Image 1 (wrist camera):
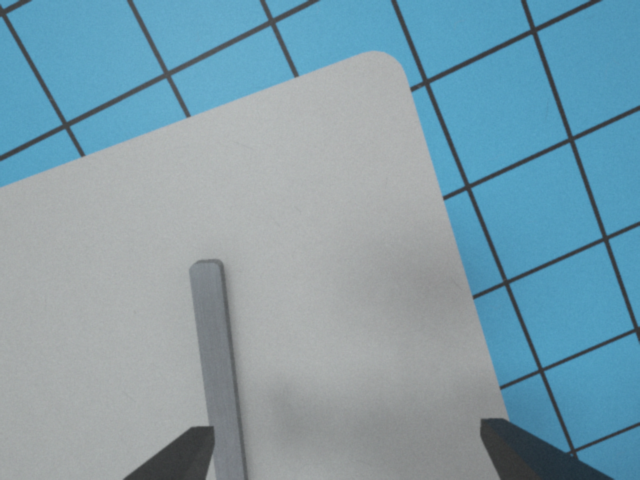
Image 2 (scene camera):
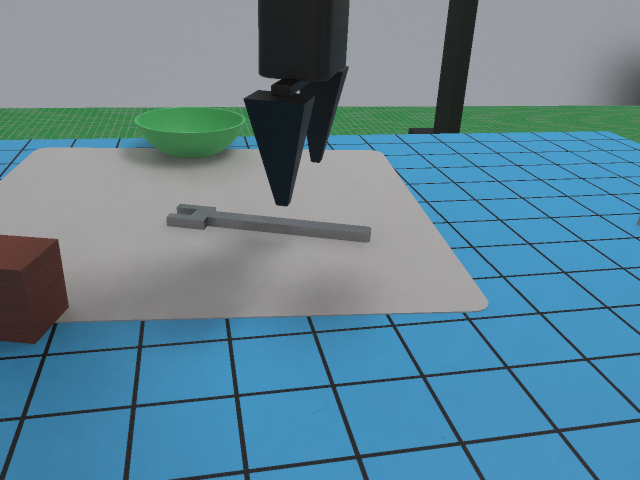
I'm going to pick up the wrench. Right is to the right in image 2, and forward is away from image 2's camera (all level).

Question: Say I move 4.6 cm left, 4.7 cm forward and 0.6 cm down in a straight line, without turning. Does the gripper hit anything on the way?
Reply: No.
